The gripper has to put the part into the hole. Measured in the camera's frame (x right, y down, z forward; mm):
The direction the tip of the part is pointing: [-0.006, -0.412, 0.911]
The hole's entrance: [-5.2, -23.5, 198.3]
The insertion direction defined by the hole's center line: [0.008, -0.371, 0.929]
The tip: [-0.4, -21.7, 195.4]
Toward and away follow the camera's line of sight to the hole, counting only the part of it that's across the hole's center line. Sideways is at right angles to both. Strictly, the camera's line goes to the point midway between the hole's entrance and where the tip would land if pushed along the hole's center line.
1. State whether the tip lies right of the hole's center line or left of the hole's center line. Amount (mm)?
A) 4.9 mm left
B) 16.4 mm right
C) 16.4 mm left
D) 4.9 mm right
D
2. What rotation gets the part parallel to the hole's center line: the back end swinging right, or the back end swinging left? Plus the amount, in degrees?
Left, 1.0°
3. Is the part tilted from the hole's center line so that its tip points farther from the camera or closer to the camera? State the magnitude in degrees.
Closer, 2.5°
